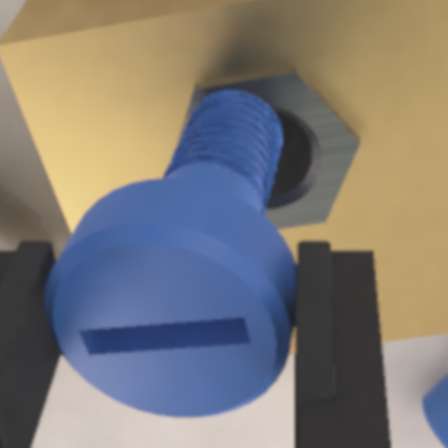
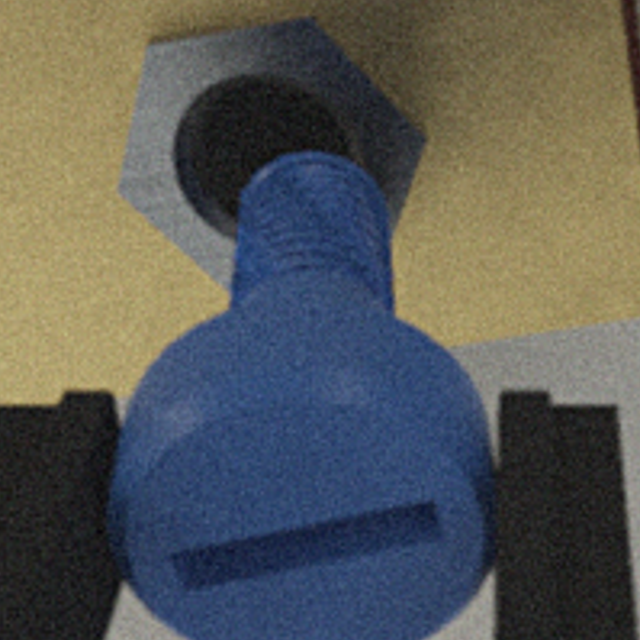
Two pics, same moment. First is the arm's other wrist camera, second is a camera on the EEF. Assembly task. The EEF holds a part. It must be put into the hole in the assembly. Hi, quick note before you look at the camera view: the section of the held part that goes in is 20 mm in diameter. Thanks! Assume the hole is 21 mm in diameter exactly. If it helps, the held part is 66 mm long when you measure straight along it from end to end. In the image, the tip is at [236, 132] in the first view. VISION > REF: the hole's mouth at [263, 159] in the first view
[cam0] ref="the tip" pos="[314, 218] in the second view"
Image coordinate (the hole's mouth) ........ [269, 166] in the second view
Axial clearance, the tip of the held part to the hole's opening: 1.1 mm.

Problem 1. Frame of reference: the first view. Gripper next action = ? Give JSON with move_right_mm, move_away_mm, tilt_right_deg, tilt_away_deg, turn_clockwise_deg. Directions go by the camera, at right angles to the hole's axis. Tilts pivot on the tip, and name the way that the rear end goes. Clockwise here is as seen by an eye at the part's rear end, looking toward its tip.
{"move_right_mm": 6.2, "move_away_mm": 6.0, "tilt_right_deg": 6, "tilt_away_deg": -1, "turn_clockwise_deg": 0}
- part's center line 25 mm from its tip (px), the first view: [214, 195]
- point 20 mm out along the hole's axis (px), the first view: [259, 210]
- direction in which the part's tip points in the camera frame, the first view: [0.10, -0.62, 0.78]
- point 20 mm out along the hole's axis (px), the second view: [247, 242]
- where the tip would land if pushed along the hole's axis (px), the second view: [315, 214]
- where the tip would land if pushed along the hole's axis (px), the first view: [236, 130]
